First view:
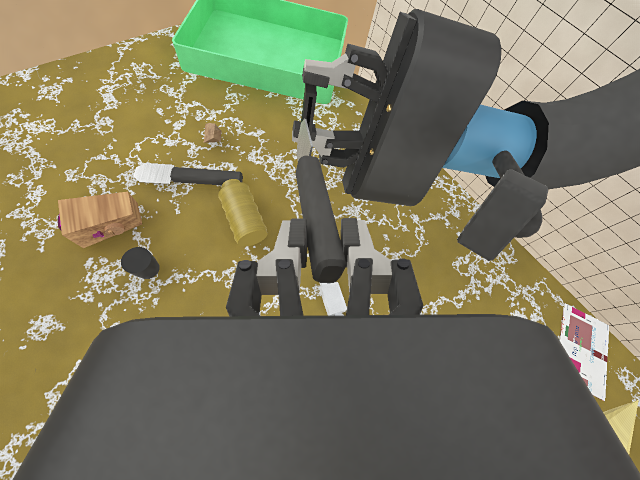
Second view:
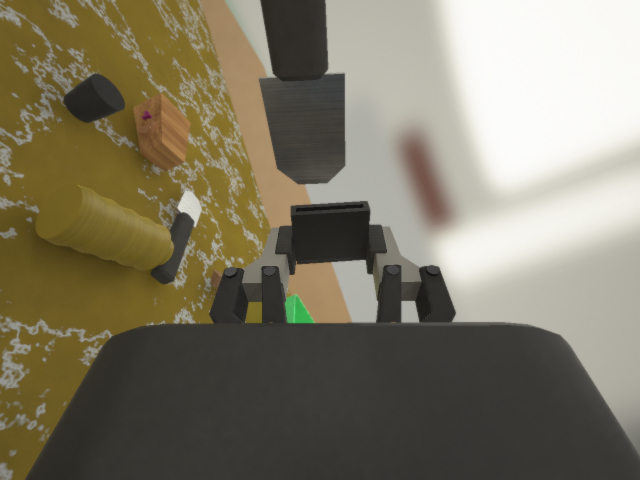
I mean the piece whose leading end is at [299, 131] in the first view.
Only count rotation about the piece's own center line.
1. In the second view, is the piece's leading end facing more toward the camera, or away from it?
Away
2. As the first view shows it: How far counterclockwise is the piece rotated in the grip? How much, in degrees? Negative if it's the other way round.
-15
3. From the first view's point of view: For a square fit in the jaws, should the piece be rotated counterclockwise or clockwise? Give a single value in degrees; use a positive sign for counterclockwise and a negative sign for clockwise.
15
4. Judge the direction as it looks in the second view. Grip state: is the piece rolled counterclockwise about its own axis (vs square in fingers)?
No
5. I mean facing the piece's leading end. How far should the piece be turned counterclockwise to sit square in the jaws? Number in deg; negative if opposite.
-15
